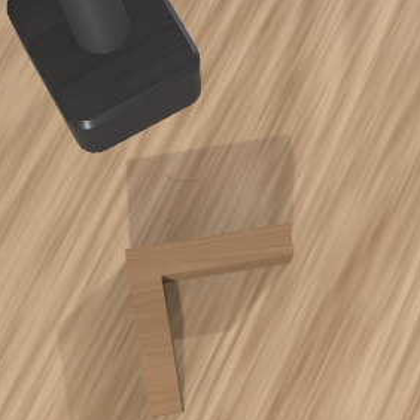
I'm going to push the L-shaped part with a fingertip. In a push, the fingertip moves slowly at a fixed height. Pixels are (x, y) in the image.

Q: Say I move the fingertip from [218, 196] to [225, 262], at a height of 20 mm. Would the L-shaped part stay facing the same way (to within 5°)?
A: No.
